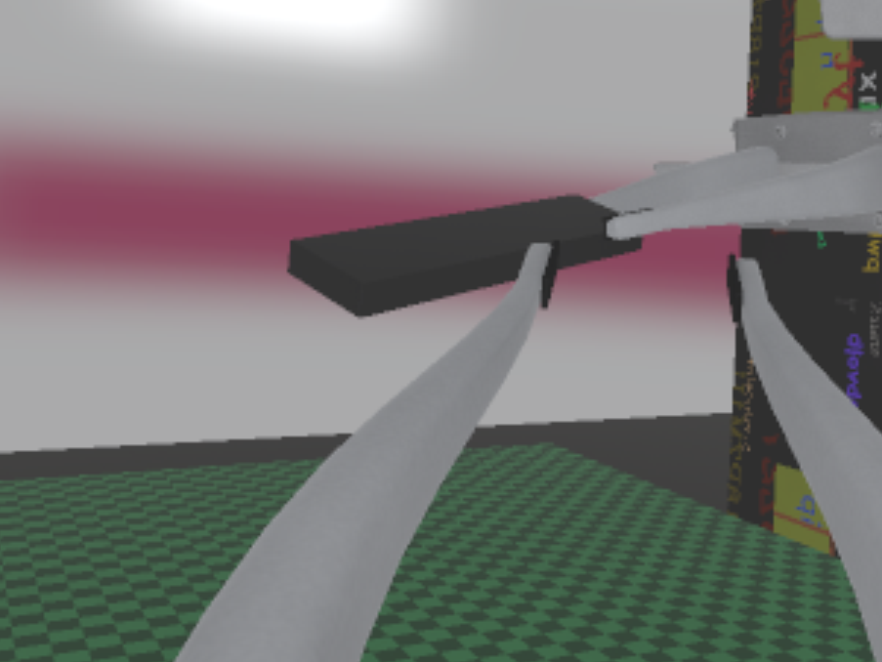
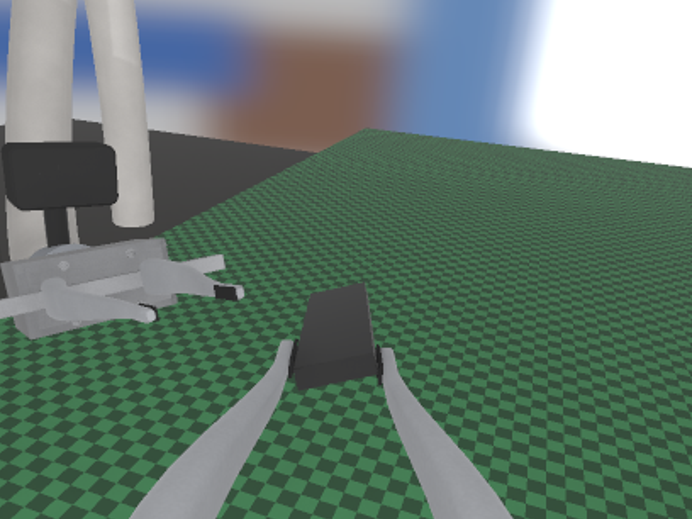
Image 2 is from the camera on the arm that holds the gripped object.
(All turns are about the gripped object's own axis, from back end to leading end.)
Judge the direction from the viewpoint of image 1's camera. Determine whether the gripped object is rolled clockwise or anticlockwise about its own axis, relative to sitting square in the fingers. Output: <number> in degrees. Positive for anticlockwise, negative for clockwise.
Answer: -17

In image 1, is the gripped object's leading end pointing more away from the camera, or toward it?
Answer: Toward

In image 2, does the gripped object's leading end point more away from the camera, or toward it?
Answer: Away

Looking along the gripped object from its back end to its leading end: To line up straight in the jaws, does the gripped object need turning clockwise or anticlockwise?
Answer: Clockwise

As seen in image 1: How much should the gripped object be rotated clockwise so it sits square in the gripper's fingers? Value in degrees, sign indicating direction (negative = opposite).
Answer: -17
